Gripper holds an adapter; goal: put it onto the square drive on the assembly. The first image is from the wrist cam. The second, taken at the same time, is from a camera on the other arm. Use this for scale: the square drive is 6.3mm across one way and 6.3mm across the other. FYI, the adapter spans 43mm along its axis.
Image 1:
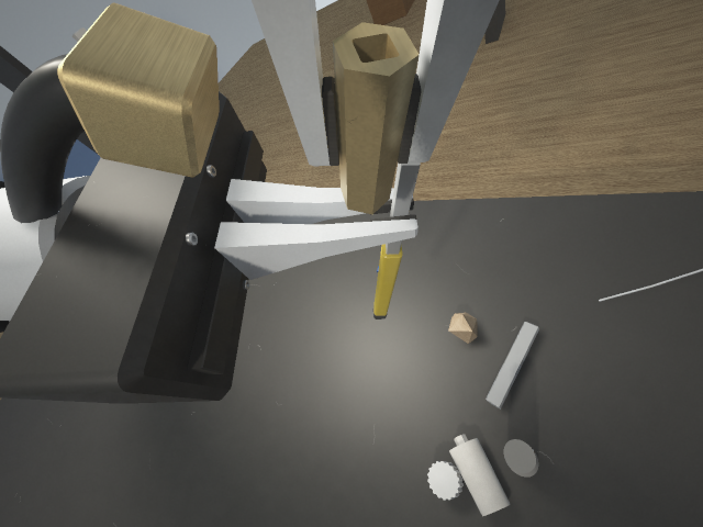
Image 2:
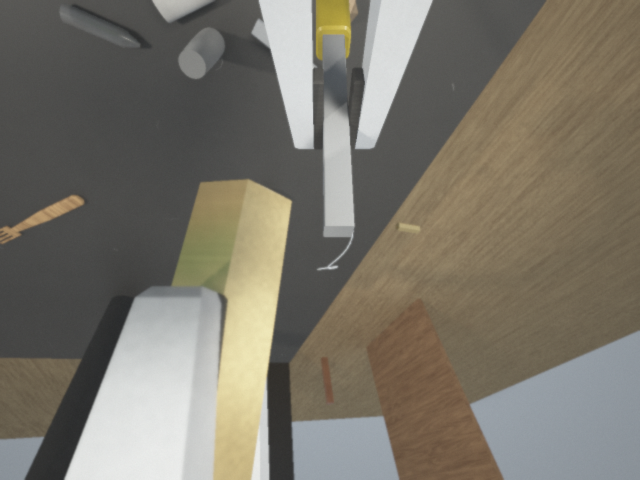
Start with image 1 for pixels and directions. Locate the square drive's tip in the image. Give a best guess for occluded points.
(409, 158)

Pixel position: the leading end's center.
(364, 194)

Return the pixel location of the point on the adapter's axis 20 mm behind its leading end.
(368, 145)

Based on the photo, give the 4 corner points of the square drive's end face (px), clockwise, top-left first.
(399, 152), (418, 151), (420, 164), (401, 165)

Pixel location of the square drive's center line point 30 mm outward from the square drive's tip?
(428, 62)

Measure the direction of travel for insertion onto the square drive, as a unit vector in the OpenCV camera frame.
[0.03, 0.48, 0.88]

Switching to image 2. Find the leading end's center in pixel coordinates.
(247, 201)

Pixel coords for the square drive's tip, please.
(338, 231)

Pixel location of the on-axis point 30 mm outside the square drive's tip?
(342, 389)

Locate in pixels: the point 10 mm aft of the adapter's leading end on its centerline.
(235, 261)

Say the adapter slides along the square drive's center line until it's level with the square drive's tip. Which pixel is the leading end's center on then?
(248, 196)

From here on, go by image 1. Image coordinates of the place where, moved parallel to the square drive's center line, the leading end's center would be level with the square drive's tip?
(364, 196)

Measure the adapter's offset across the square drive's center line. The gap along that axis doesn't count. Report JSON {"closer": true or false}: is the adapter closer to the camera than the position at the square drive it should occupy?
{"closer": true}

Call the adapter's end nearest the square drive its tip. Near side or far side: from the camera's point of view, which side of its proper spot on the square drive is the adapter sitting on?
Near side

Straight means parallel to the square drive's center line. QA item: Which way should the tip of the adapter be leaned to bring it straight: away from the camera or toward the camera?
The tip should be leaned 5° toward the camera.

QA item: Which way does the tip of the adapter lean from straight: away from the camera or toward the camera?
The tip leans 5° away from the camera.

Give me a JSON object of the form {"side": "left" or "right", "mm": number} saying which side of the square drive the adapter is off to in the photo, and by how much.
{"side": "left", "mm": 12.8}

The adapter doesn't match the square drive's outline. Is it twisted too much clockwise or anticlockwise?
anticlockwise

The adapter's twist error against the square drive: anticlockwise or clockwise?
The twist error is anticlockwise.

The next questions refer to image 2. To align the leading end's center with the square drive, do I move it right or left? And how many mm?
16.9 mm right

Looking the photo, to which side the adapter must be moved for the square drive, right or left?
Right
